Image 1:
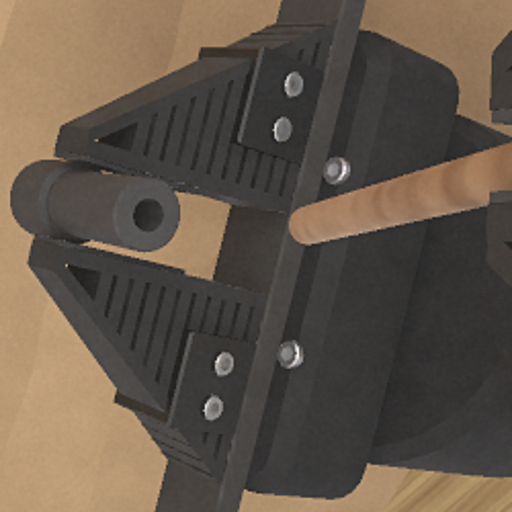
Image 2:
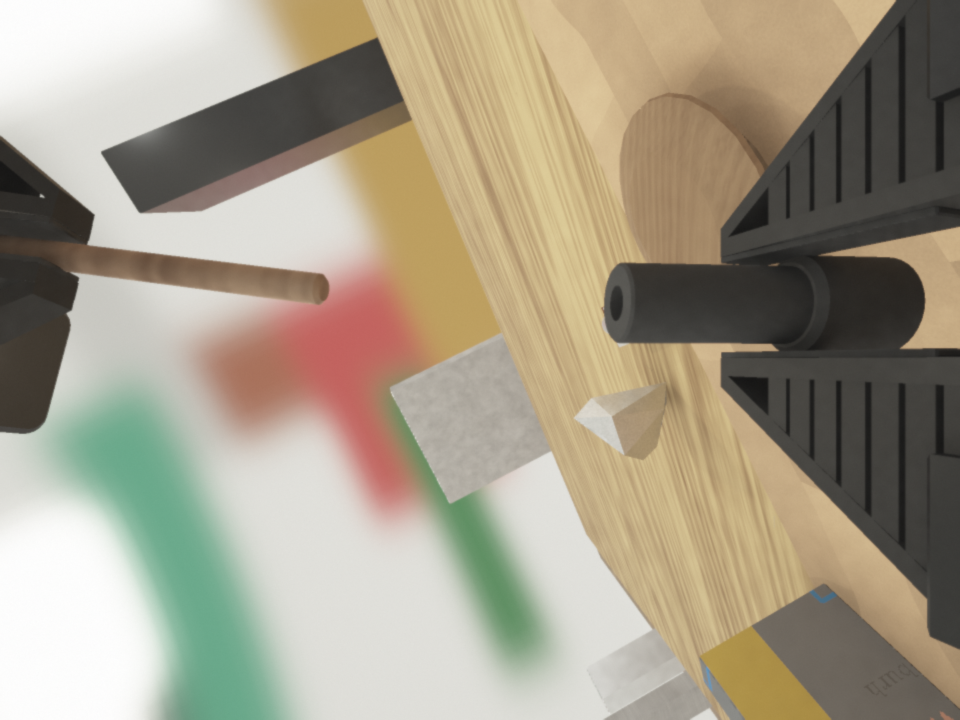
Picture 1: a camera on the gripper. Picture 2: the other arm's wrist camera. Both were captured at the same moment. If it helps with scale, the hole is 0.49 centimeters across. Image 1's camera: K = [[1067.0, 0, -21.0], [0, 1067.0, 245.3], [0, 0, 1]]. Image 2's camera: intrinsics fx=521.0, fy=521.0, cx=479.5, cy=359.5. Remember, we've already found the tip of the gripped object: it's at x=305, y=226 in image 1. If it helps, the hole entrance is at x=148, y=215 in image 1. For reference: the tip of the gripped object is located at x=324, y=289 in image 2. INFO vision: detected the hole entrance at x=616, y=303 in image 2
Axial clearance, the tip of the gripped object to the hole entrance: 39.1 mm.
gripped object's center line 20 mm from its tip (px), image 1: x=394, y=202
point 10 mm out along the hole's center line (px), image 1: x=182, y=221
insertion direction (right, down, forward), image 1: [-0.32, -0.10, 0.94]
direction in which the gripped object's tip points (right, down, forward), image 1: [-0.10, 0.09, 0.99]
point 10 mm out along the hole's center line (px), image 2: x=544, y=302
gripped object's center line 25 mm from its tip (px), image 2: x=156, y=268
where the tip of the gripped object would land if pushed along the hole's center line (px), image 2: x=611, y=293
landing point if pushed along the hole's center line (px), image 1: x=140, y=202
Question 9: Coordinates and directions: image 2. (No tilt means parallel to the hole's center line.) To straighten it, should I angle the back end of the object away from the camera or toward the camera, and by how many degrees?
Toward the camera, 16 degrees
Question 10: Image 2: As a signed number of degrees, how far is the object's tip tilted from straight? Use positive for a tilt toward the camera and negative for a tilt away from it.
+16°
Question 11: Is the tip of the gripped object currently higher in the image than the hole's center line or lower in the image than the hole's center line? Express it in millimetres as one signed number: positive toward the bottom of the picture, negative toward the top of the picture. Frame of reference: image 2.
-1.3
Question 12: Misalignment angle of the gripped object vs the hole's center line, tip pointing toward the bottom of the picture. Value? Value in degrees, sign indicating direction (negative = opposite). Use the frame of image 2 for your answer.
6
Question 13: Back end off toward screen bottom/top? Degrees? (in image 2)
Toward screen top, 6°
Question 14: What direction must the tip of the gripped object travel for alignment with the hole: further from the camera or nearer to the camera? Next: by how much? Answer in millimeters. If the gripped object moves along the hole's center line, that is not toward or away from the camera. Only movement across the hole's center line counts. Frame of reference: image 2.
1.9 mm nearer
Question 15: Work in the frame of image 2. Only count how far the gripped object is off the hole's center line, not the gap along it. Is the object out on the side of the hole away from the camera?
Yes
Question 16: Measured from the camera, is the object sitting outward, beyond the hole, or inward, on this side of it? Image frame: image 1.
Inward
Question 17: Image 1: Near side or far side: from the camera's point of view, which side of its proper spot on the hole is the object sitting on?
Near side
